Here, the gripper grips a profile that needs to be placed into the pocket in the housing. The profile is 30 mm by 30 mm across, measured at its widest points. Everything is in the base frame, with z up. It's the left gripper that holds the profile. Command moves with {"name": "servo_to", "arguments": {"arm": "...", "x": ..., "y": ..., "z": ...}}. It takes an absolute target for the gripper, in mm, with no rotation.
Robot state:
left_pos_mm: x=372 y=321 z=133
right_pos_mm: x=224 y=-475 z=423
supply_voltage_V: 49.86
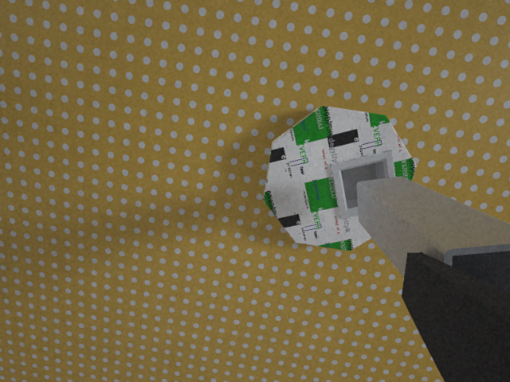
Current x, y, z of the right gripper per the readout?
x=224 y=-475 z=423
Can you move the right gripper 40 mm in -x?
{"name": "servo_to", "arguments": {"arm": "right", "x": 184, "y": -475, "z": 423}}
